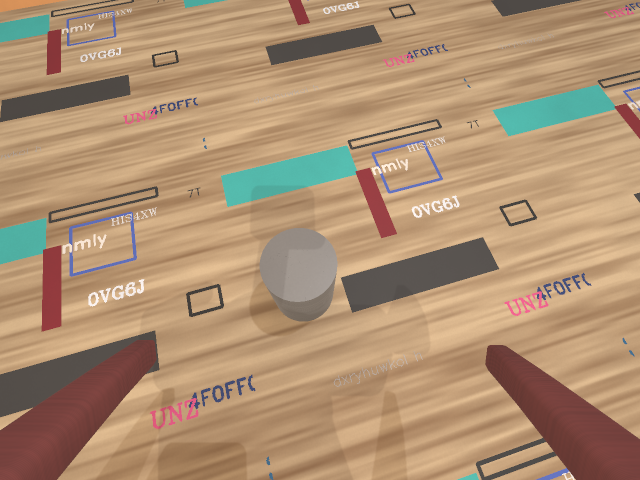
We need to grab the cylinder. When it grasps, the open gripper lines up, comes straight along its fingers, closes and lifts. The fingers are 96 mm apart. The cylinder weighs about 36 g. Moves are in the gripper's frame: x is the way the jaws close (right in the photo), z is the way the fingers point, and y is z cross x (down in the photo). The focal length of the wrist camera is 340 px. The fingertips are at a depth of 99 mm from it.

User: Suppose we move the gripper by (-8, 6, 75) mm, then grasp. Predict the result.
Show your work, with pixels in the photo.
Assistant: Open fingertips: (211, 282) and (399, 285)
Their height above the table: 14 mm
Way in: clear.
The fingers overlap it by 35 mm from their tips.
Width at the pads: 31 mm
Once gripped, the pads press on it head-on.
Weight: about 36 g
Center of mass: (301, 279)
The pads can hold that.
Answer: It's held firmly, and lifts cleanly.

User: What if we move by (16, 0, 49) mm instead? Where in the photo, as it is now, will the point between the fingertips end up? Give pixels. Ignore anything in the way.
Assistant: (357, 291)

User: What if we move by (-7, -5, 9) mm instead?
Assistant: (298, 322)

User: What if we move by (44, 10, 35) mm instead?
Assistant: (430, 329)

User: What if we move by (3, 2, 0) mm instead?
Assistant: (332, 360)

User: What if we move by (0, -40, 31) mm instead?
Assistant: (322, 203)

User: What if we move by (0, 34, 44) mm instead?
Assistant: (320, 367)

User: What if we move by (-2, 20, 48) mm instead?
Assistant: (315, 335)

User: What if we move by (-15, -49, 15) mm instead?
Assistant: (272, 177)
